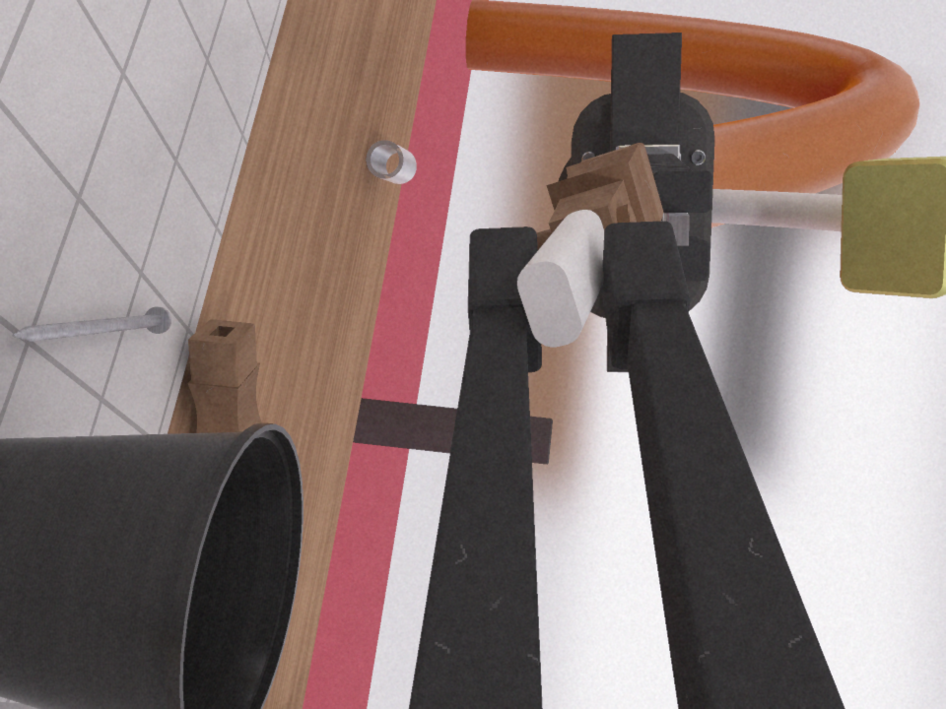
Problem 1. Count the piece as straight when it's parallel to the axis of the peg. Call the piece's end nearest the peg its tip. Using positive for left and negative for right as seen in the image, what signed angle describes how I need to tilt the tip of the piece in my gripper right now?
3°
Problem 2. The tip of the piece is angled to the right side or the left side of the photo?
It is angled to the right side.
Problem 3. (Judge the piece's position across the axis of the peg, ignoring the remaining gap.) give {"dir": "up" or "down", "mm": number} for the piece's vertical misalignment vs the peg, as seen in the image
{"dir": "up", "mm": 8.9}
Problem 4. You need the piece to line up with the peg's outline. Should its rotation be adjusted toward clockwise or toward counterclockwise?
It should be adjusted toward clockwise.
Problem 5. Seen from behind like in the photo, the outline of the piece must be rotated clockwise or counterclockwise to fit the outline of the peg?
clockwise
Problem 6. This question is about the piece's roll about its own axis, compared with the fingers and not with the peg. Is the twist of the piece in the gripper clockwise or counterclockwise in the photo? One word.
counterclockwise
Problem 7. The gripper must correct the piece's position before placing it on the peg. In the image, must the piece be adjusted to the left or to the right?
To the right
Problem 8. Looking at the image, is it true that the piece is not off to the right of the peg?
Yes
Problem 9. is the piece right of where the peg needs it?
no
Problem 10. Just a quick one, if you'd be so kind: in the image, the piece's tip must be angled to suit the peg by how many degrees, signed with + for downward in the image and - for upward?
+9°
